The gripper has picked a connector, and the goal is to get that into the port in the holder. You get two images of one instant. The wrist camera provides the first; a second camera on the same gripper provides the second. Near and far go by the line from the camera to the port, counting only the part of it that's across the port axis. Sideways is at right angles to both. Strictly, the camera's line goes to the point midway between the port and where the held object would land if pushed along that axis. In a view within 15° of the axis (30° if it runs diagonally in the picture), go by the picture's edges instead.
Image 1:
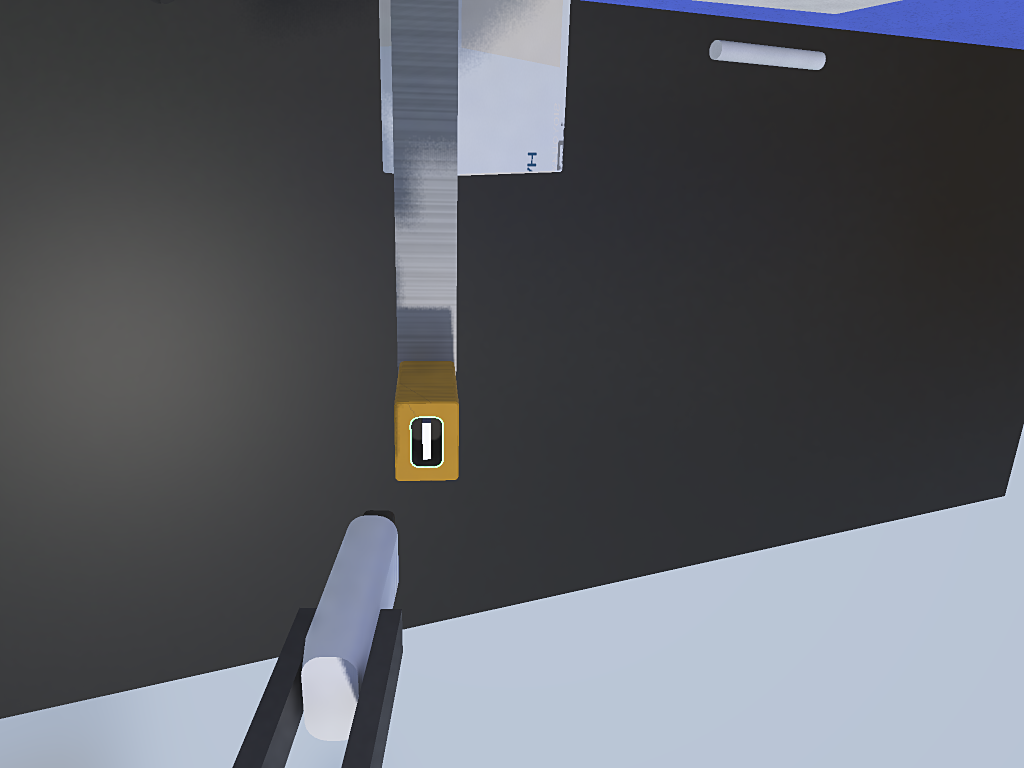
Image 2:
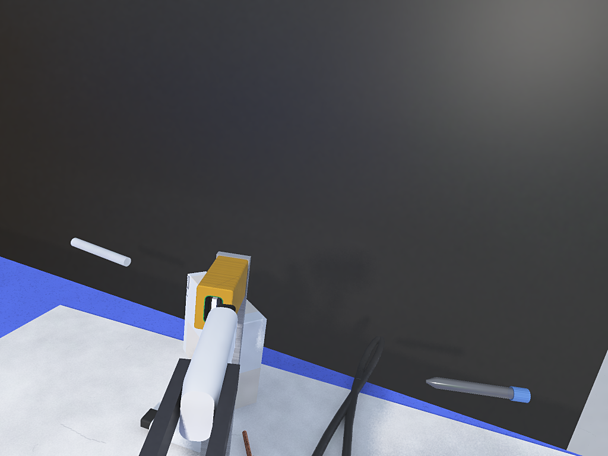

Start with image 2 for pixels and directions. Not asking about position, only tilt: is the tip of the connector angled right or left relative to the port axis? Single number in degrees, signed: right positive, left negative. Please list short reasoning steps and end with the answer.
Tip at (225,318)
30 mm back along its center line: (210,369)
If it were straight, that would be at (201,368)
The difference has a component of 8.0 px right
At about 3.33 px/mm, that's 8.0 / 3.33 = 2.4 mm
Its rear end leans asin(2.4 / 30) = 5° that way, so its tip points left
Answer: -5
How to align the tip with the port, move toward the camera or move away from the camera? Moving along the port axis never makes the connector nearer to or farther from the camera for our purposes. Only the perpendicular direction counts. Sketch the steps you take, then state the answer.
Image 2: tip at (225,318), port at (213,310)
Image 1: tip at (379,534), port at (426,442)
Let g be the gap along the axis, d the offset away from image 2's camera, and s the offset to the right in image 2
s ≈ 5.8 mm
In image 2 it looks 0.6 mm out along the axis: 0.53 g + 0.85 d - 0.02 s = 0.6
In image 1 it looks 19.9 mm out along the axis: 0.39 g - 0.88 d - 0.29 s = 19.9
Solving: g = 23.8 mm, d = -14.0 mm
Answer: Away
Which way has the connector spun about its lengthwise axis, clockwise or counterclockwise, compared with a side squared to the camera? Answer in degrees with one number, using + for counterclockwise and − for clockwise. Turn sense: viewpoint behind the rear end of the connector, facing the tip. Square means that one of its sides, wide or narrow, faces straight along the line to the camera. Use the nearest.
10
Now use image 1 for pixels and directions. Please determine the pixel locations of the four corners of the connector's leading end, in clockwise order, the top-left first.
(363,509), (394,510), (395,559), (365,558)
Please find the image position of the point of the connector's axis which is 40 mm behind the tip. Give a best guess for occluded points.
(343,657)
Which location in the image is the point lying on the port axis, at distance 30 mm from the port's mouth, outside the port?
(426,499)
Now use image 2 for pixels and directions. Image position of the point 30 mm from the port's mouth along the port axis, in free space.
(191,350)
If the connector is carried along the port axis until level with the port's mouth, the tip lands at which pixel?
(238,289)
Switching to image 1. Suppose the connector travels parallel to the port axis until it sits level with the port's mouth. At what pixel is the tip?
(385,485)
